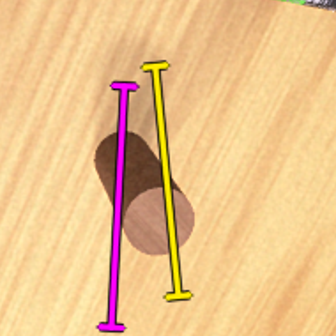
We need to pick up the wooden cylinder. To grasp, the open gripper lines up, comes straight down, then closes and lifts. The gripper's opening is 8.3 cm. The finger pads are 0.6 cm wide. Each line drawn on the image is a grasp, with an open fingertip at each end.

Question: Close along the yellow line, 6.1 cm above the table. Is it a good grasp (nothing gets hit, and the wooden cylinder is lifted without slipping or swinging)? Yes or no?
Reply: Yes
